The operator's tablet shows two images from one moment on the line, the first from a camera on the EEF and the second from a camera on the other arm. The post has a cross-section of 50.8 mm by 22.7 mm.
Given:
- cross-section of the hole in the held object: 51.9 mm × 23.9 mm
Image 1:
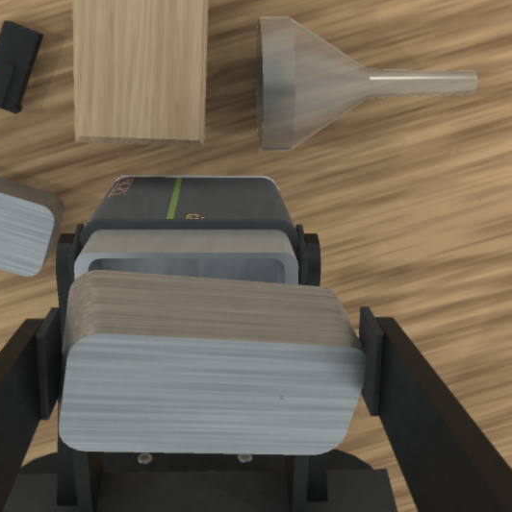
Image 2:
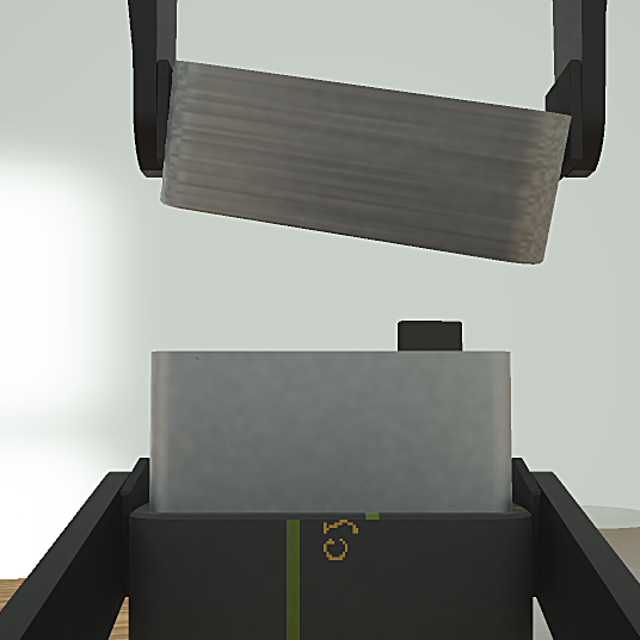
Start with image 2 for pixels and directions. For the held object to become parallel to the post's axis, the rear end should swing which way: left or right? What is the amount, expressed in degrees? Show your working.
Leading end at [355, 226]
10 mm back along its center line: [365, 159]
If it were straight, that would be at [355, 161]
The difference has a component of 9.6 px right
At about 6.69 px/mm, that's 9.6 / 6.69 = 1.4 mm
Its rear end leans asin(1.4 / 10) = 8° that way, so its leading end points left
Answer: 8 degrees left
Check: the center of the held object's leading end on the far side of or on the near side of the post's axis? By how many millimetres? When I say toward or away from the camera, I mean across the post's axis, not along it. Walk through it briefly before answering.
Image 2: leading end at [355, 226], post at [330, 354]
Image 1: leading end at [202, 333], post at [187, 300]
Let g be the gap along the axis, d the offset away from image 2's camera, and s the offset to the right in image 2
s ≈ 3.8 mm
In image 2 it looks 19.3 mm out along the axis: 1.0 g - 0.05 d = 19.3
In image 1 it looks 6.4 mm out along the axis: 0.32 g - 0.94 d - 0.08 s = 6.4
Solving: g = 19.3 mm, d = -0.6 mm
Answer: 0.6 mm to the near side
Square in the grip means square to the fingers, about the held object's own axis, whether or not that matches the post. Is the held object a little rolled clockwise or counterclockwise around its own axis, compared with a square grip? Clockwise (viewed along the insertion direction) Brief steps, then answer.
Across its leading end, its midline runs from [180, 198] to [541, 256]
Square in the fingers, that would run from [172, 200] to [537, 252]
So it's rolled about 11° clockwise
Answer: clockwise
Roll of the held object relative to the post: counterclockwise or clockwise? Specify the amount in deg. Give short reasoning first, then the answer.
Across its leading end, its midline runs from [180, 198] to [541, 256]
Matched to the post, that would run from [172, 200] to [538, 252]
So it's rolled about 9° clockwise
Answer: 9 degrees clockwise
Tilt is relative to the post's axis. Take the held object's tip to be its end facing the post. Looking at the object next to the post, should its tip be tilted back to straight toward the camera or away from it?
Its tip should be tilted back toward the camera.
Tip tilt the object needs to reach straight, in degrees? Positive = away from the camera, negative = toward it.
-17°
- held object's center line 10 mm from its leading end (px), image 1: [209, 364]
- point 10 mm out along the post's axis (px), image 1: [186, 315]
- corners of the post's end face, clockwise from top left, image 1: [73, 252], [299, 252], [296, 346], [77, 347]
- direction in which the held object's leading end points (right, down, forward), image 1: [-0.18, -0.51, 0.84]
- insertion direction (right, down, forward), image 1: [-0.05, -0.24, 0.97]
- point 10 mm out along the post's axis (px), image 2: [330, 288]
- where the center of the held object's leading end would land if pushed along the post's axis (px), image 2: [356, 354]
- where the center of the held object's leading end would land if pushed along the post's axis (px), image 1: [203, 302]
